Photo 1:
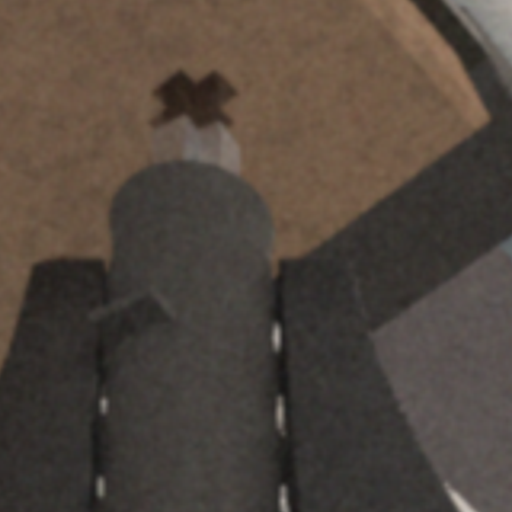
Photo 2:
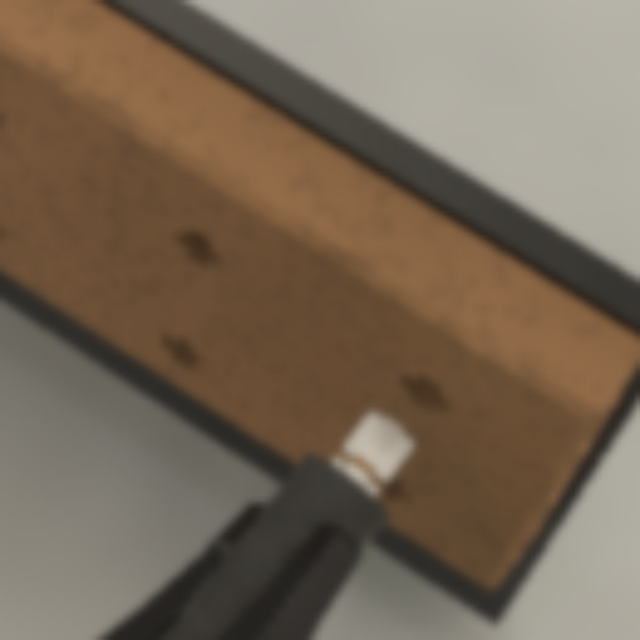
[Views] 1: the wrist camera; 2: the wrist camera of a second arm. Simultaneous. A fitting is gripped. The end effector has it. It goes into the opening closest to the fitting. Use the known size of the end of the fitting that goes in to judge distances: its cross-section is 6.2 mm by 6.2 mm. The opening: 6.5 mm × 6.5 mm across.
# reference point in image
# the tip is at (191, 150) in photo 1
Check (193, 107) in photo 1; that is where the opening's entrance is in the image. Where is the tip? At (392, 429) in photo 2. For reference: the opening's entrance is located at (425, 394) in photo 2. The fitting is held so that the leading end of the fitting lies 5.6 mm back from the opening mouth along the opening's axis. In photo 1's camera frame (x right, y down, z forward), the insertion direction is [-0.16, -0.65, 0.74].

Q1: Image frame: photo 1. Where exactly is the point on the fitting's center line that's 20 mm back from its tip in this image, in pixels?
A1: (192, 351)

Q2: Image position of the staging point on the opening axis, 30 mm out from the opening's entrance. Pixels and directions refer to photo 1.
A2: (272, 380)

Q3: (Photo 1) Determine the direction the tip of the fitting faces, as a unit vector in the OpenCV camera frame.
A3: [0.00, -0.71, 0.70]

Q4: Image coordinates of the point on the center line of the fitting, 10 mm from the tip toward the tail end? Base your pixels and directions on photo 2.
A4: (338, 498)

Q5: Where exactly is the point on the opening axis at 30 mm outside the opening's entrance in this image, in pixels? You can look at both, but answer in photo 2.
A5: (276, 594)

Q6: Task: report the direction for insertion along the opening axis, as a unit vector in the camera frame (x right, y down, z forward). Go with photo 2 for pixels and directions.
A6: [0.59, -0.78, 0.21]

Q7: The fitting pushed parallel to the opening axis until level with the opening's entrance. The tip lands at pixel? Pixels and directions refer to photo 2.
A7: (419, 393)

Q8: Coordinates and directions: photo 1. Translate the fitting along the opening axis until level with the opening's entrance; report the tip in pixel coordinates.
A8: (179, 107)

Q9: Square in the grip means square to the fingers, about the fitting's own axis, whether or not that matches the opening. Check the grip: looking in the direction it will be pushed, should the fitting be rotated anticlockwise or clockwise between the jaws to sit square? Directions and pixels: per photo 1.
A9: It should be rotated clockwise between the jaws.

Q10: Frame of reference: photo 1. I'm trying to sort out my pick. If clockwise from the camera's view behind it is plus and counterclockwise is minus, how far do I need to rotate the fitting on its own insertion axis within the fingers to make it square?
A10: 32°

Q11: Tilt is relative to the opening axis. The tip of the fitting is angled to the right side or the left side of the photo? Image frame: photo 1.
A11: It is angled to the right side.

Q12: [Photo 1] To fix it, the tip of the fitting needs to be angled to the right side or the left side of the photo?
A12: It needs to be angled to the left side.

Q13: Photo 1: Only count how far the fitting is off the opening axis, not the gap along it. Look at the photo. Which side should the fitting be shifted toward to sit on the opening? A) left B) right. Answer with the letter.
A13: B

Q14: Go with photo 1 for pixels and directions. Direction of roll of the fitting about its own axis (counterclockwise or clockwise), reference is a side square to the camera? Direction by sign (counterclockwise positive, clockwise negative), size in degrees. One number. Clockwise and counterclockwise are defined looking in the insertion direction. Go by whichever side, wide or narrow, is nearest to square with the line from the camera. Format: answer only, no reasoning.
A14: +32

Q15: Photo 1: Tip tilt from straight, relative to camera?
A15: 2° toward the camera.

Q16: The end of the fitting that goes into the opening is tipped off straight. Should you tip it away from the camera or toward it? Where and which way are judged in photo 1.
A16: away

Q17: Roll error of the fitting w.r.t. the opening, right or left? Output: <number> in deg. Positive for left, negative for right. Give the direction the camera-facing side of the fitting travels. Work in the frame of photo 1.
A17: -7

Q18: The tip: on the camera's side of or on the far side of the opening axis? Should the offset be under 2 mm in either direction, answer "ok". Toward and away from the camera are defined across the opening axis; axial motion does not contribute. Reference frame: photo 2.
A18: ok

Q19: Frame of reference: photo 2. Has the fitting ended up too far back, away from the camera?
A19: Yes
